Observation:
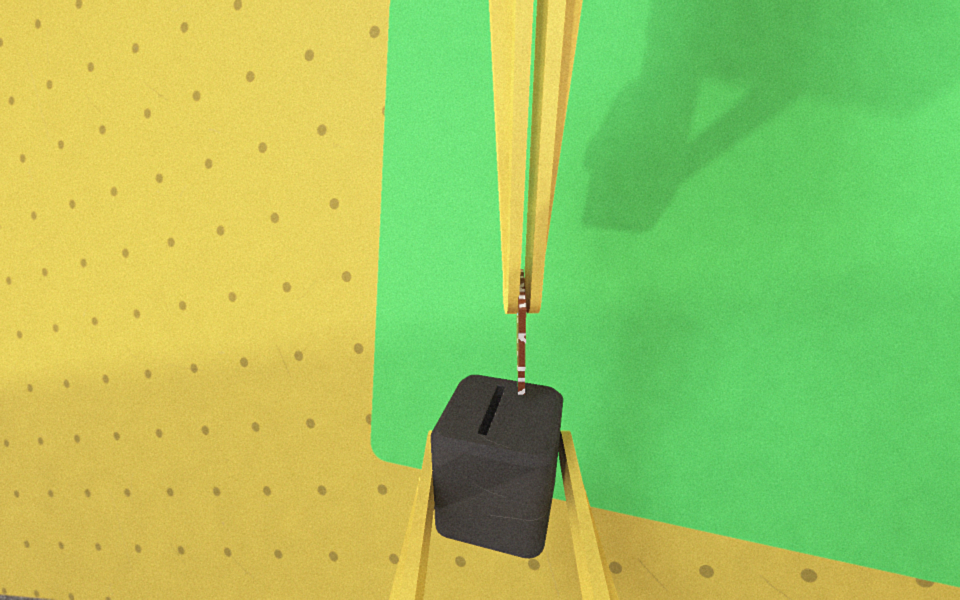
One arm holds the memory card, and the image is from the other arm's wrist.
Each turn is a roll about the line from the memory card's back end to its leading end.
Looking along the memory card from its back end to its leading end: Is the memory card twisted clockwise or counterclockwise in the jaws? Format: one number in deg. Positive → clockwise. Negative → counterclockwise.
6
